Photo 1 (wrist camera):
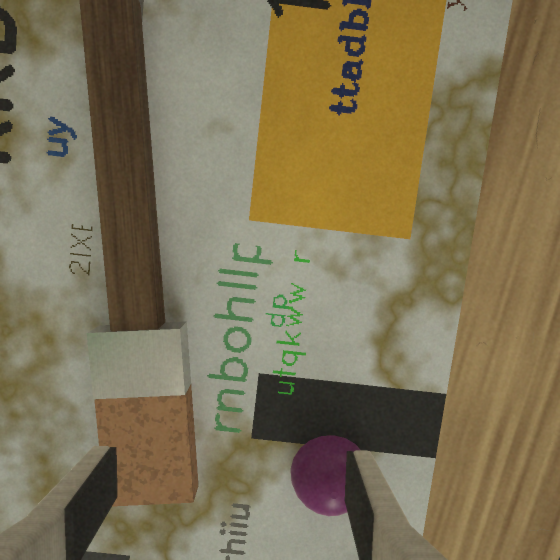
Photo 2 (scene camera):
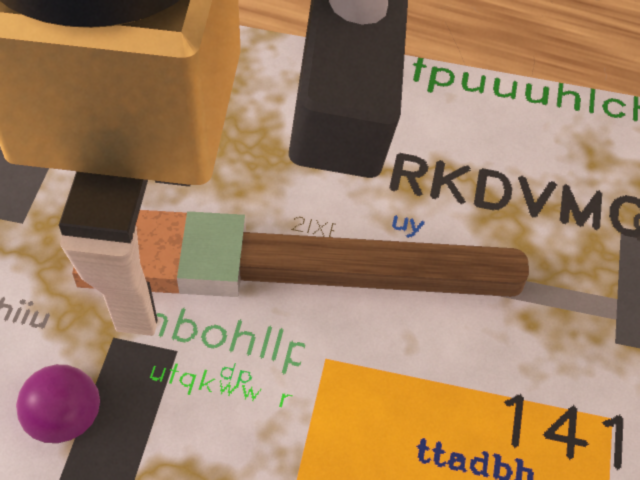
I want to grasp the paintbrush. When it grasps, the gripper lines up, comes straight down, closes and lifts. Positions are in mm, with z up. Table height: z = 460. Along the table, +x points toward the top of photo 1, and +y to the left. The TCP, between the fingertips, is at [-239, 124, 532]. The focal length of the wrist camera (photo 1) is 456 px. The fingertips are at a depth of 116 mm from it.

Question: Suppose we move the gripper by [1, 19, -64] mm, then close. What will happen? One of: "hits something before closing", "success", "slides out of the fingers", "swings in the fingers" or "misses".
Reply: hits something before closing

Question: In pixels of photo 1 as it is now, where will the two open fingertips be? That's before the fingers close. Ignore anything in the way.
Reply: [124, 382] and [272, 385]

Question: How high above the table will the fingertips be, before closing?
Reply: 9 mm

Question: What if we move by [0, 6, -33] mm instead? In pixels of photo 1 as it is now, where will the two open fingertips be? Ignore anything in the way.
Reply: [134, 416] and [311, 419]

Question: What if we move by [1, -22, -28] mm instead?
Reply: [217, 419] and [400, 422]

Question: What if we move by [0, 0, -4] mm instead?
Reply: [122, 463] and [343, 467]

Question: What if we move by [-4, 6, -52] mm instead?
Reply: [149, 405] and [306, 408]
